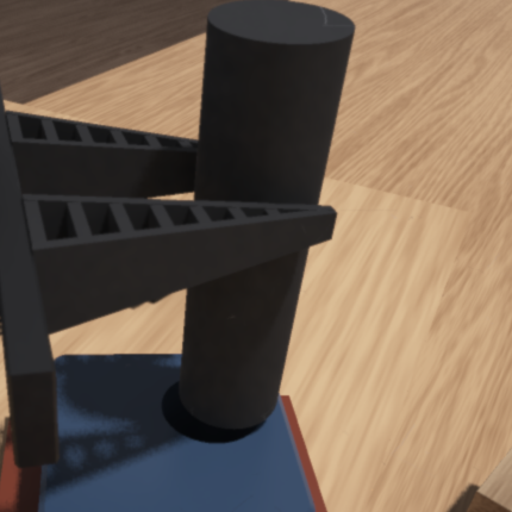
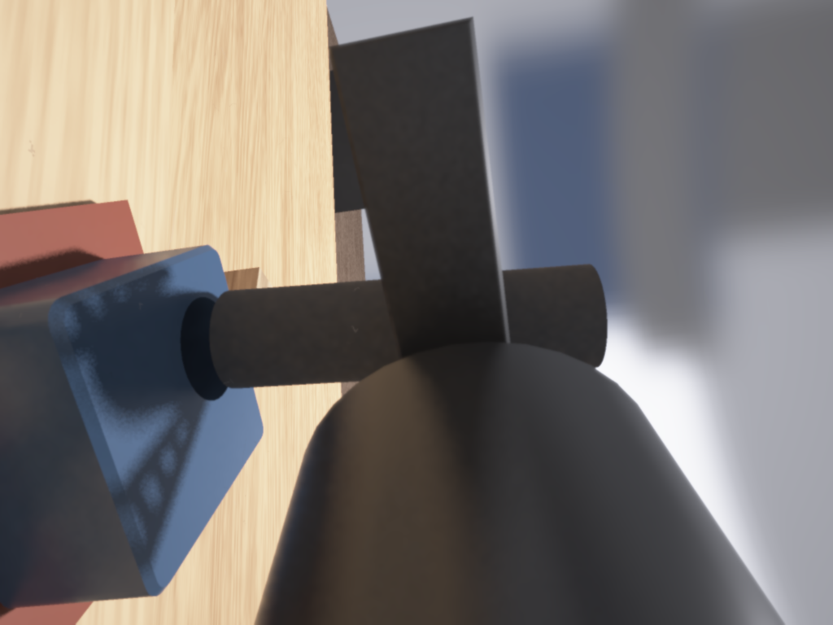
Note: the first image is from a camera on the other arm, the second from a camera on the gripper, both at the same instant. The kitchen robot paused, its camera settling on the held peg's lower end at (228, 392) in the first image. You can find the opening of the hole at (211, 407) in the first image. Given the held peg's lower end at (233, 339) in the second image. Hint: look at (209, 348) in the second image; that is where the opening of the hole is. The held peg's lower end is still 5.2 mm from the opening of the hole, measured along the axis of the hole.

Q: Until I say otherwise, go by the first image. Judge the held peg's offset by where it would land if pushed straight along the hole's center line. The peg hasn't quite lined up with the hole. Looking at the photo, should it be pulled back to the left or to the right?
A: It should be pulled back to the left.
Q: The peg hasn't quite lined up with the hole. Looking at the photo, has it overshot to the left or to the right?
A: It has overshot to the right.
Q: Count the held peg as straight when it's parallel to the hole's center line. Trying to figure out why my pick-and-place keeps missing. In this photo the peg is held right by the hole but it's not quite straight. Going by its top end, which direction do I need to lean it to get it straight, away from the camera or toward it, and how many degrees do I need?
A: Away from the camera, 3°
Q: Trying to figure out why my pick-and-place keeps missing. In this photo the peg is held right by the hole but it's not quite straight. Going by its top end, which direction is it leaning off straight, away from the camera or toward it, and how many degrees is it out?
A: Toward the camera, 3°
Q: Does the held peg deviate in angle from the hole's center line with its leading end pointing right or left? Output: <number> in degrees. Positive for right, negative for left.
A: 0
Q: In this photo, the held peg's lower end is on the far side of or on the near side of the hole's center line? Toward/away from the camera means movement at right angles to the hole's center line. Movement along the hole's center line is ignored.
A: Far side
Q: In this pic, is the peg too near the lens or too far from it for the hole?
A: Too far
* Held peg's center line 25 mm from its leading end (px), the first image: (238, 321)
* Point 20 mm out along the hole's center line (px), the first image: (218, 350)
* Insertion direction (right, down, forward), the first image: [-0.04, 0.79, 0.61]
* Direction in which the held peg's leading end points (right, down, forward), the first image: [-0.03, 0.76, 0.65]
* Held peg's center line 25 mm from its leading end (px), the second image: (323, 333)
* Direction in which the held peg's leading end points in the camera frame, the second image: [-0.99, 0.07, 0.08]
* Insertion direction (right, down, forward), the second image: [-0.99, 0.12, 0.08]
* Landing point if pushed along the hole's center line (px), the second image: (215, 341)
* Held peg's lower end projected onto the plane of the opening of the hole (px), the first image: (226, 406)
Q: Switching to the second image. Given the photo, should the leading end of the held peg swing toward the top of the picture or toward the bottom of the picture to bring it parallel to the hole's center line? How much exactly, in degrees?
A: Down, 3 degrees
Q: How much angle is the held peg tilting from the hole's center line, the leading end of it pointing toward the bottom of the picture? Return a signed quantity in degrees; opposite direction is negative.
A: -3
